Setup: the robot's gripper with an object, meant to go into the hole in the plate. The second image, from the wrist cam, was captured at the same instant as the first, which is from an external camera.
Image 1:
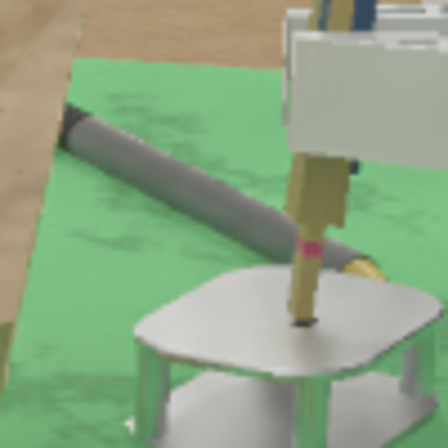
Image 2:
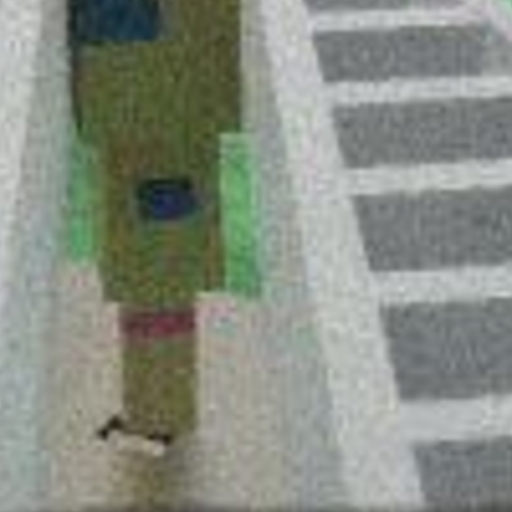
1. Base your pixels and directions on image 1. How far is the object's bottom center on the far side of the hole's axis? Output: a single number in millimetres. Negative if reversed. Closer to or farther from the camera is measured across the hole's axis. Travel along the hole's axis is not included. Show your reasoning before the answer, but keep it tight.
Image 1: bottom at (299, 315), hole at (304, 322)
Image 2: bottom at (159, 422), hole at (135, 434)
Let g be the gap along the axis, d the offset away from image 1's camera, and s the offset to the right in image 1
s ≈ -0.8 mm
In image 1 it looks 1.0 mm out along the axis: 0.96 g + 0.29 d = 1.0
In image 2 it looks 1.7 mm across the axis (right is positive): 0.99 d - 0.12 s = 1.7
Solving: g = 0.6 mm, d = 1.6 mm
Final answer: 1.6
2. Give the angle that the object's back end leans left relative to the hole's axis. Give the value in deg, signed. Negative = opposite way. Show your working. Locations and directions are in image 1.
Bottom at (299, 315)
30 mm back along its center line: (328, 114)
If it were straight, that would be at (313, 114)
The difference has a component of 15.4 px right
At about 7.0 px/mm, that's 15.4 / 7.0 = 2.2 mm
Its back end leans asin(2.2 / 30) = 4° that way, so its bottom points left
Final answer: -4
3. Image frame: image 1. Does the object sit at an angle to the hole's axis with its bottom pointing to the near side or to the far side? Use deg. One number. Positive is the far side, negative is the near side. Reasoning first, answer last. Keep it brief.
If it were straight, the object would be seen about 73° from end-on
It's seen about 75° from end-on
Its back end leans 75 - 73 = 2° to the far side, so its bottom points to the near side
Final answer: -2
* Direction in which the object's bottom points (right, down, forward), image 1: [-0.15, 0.95, 0.26]
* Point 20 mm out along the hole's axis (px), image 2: (122, 199)
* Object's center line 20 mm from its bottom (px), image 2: (154, 199)
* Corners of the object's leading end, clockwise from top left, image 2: (121, 414), (189, 406), (197, 430), (127, 439)
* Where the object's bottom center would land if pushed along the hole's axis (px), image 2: (159, 428)
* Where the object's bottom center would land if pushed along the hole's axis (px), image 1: (299, 318)
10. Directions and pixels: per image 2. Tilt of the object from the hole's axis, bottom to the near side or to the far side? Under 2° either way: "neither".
Far side
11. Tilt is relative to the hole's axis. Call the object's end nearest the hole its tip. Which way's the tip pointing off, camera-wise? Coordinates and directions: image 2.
Away from the camera.
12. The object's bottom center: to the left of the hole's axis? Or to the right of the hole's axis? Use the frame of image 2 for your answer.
Right
